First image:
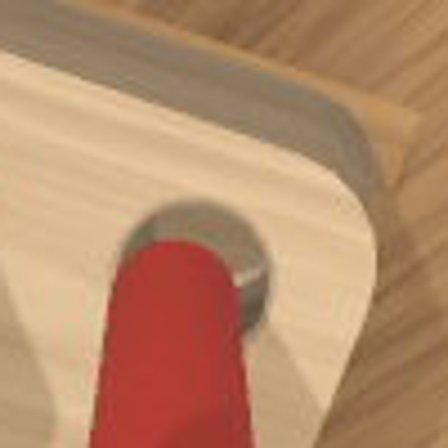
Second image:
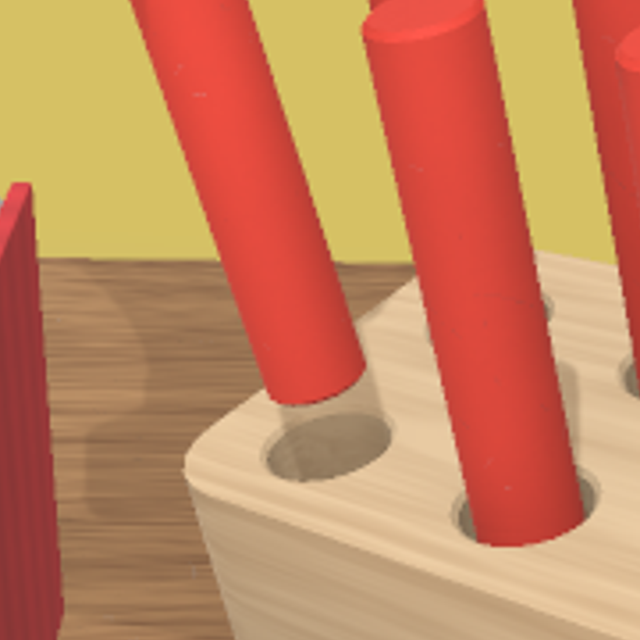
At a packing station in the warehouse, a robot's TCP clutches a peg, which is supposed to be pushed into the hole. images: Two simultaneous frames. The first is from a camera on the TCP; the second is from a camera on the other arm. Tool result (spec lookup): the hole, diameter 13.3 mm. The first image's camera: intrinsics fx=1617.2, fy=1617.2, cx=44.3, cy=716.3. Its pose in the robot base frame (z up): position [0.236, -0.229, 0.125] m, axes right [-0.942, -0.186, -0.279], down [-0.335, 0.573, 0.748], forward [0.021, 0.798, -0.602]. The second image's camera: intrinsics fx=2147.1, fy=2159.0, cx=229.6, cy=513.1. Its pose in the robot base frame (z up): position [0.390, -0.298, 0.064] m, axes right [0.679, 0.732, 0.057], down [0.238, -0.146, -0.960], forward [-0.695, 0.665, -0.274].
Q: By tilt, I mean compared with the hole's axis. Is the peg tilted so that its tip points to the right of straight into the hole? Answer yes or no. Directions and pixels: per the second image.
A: yes

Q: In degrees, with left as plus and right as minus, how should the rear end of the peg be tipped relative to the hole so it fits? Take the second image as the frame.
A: -4°

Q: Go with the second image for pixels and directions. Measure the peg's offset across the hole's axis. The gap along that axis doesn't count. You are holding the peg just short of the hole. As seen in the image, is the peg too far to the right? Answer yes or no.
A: Yes

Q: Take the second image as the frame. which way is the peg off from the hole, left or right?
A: right

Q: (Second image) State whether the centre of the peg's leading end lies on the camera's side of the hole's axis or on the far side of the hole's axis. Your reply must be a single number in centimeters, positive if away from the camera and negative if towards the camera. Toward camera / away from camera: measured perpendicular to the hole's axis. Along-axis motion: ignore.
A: -0.04

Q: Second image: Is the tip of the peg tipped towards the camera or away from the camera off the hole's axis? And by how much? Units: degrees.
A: towards, 6°

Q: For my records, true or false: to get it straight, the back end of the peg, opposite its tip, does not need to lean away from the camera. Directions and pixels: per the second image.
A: True
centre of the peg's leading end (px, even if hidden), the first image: (173, 302)
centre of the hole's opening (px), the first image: (190, 284)
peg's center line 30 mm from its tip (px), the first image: (171, 427)
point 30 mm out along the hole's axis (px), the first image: (147, 377)
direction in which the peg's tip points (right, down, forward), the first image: [0.07, -0.50, 0.87]
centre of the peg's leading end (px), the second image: (318, 383)
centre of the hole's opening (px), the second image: (327, 442)
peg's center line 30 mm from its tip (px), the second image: (226, 110)
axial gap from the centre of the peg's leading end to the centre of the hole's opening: 0.71 cm
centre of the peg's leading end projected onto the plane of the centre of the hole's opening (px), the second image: (334, 442)
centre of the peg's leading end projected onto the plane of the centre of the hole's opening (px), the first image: (182, 284)
